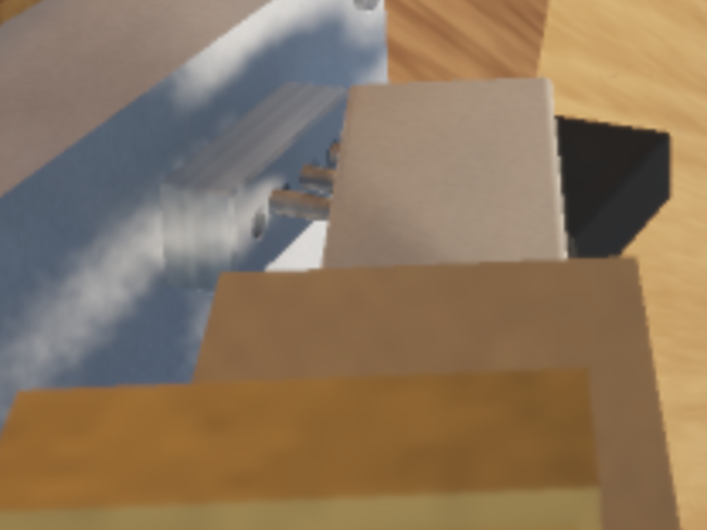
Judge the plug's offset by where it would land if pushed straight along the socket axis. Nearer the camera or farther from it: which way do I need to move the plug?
Farther from it.
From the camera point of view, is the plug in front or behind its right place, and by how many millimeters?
In front, 7 mm
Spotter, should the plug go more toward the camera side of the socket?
No
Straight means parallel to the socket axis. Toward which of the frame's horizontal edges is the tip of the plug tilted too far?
Toward the top edge
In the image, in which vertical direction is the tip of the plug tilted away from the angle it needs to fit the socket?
Up
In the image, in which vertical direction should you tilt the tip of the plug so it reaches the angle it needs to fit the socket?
Down
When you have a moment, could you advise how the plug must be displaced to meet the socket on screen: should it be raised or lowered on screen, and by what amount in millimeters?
Lowered, 2 mm
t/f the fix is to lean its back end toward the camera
false
